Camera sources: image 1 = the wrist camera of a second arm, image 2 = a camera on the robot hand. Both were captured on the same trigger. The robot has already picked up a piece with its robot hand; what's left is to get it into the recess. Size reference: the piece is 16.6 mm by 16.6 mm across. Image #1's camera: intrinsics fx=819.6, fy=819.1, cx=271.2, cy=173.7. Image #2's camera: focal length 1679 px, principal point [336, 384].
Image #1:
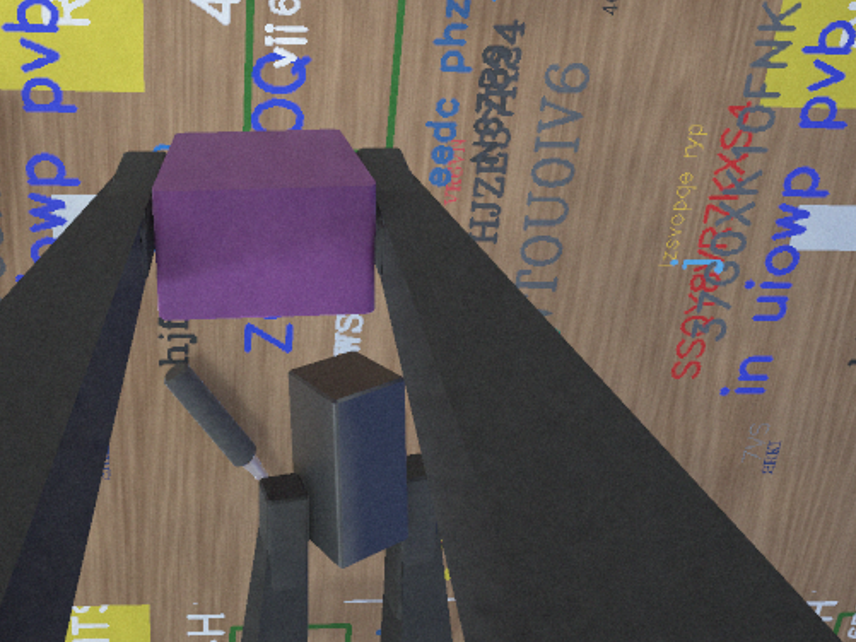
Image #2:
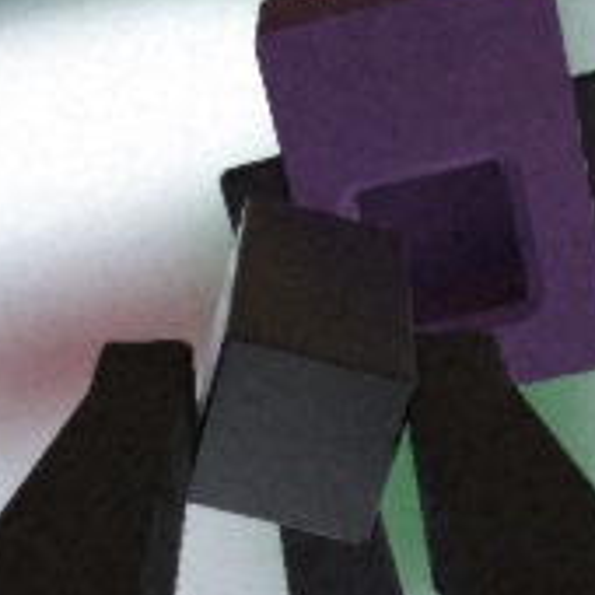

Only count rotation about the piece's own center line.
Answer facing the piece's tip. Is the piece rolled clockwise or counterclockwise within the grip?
Counterclockwise

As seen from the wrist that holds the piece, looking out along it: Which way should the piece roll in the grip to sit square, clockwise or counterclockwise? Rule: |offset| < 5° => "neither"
Counterclockwise

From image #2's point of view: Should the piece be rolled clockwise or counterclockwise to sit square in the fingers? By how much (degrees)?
Counterclockwise, 16°

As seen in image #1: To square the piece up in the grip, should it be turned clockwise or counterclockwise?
Clockwise
